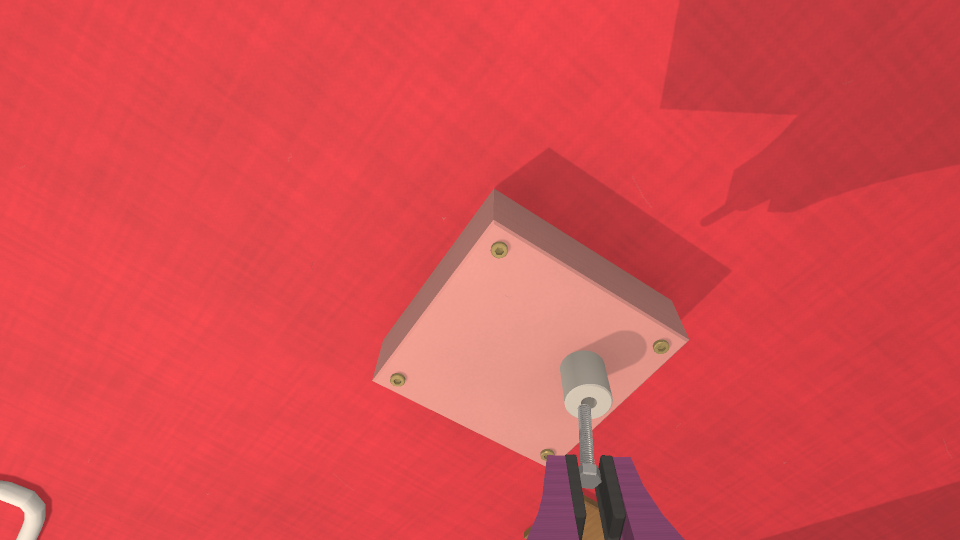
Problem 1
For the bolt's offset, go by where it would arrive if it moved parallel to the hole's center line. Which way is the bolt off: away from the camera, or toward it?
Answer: toward
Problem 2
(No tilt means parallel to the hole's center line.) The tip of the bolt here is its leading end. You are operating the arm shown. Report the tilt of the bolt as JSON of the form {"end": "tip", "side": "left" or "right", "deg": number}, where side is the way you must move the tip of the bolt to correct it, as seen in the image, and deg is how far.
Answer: {"end": "tip", "side": "left", "deg": 5}
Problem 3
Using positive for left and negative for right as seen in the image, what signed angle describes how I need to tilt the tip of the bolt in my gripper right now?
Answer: 5°
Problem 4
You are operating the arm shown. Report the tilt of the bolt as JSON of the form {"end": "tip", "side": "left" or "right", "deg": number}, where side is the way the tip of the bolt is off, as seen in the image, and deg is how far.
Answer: {"end": "tip", "side": "right", "deg": 5}
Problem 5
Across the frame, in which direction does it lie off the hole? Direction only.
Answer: left
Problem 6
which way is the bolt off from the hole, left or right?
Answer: left
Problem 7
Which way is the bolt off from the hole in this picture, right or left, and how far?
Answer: Left, 1.3 mm
